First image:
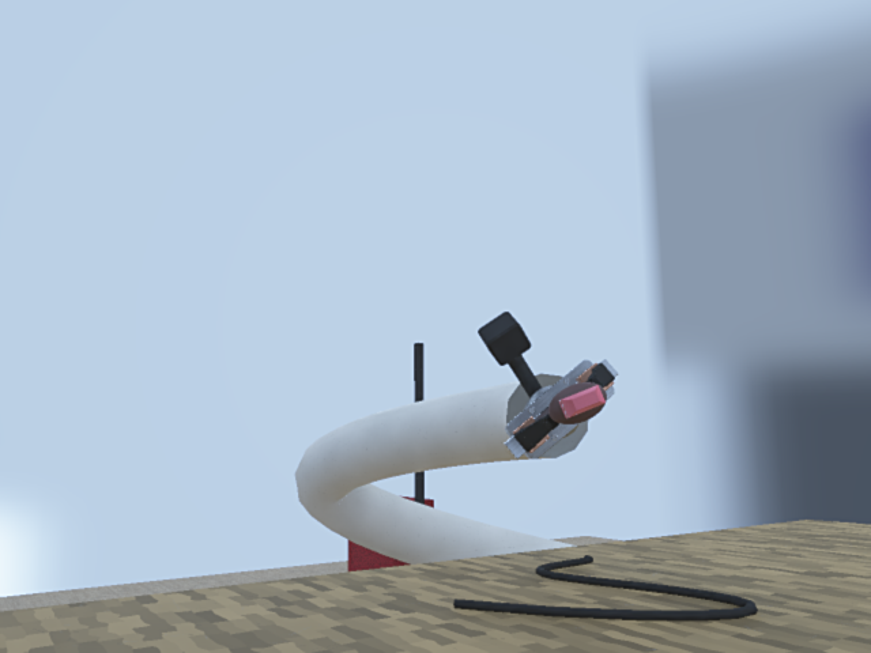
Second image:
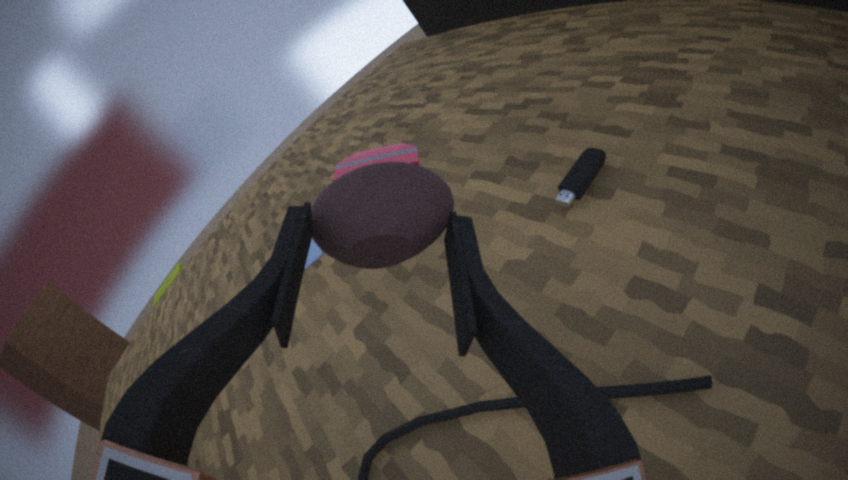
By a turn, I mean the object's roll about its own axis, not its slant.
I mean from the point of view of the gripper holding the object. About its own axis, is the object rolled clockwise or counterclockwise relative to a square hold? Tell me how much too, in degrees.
18 deg counterclockwise
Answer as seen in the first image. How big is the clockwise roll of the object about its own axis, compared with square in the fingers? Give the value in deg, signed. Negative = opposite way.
+18
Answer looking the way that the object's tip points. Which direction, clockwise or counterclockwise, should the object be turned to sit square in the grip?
Clockwise
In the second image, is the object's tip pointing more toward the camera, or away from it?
Away
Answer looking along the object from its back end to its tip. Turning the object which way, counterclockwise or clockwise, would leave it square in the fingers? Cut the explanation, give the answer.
Clockwise
